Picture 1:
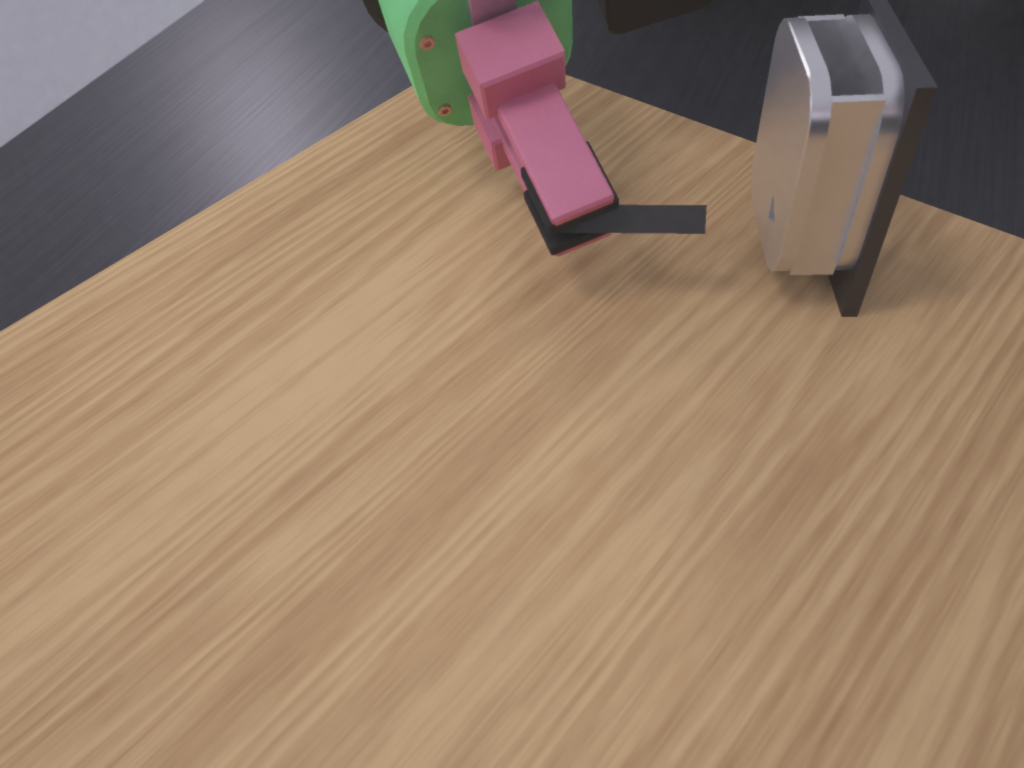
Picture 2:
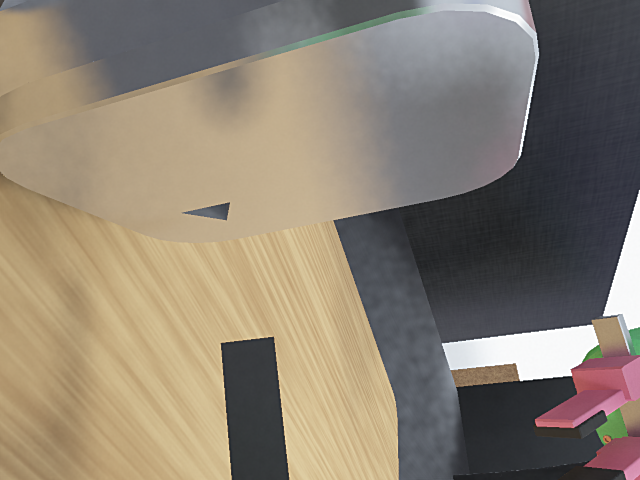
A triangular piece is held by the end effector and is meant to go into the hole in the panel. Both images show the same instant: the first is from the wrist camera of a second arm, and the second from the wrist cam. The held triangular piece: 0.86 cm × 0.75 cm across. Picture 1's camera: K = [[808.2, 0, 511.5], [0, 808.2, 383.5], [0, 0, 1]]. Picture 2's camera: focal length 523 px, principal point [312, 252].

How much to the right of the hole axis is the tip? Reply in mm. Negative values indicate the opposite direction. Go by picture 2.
4.4

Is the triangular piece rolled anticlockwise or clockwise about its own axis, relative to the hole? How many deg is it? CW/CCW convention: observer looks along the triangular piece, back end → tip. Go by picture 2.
Clockwise, 23 degrees

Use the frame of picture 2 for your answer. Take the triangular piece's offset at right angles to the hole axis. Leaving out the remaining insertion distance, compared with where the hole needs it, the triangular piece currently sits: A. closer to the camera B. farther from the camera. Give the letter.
B

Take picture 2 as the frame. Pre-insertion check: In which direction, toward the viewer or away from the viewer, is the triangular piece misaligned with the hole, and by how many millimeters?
Away from the viewer, 4.3 mm

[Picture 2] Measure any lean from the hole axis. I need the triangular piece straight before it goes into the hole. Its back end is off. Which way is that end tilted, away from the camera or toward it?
Toward the camera.

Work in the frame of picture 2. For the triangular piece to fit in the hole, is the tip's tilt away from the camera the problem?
Yes

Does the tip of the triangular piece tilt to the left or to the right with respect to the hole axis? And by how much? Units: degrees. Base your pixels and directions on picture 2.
Left, 1 degree
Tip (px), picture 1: [704, 219]
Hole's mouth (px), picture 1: [771, 211]
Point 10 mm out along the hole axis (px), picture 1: [739, 212]
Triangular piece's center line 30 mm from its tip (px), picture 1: [607, 218]
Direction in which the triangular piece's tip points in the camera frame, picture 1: [1.00, 0.02, -0.07]
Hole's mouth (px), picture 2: [212, 212]
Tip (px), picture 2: [247, 341]
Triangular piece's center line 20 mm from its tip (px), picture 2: [260, 469]
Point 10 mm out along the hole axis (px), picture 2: [216, 269]
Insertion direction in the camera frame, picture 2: [-0.10, -0.96, 0.25]
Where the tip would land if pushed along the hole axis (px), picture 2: [238, 218]
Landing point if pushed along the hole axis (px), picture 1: [776, 217]

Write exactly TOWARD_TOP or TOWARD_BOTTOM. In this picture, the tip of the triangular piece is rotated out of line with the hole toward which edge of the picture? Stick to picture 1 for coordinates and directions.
TOWARD_BOTTOM

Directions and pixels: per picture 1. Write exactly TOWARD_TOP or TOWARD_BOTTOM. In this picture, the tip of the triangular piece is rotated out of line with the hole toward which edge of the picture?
TOWARD_BOTTOM

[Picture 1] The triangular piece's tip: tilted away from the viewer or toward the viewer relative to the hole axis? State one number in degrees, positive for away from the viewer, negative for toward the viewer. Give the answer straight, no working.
0
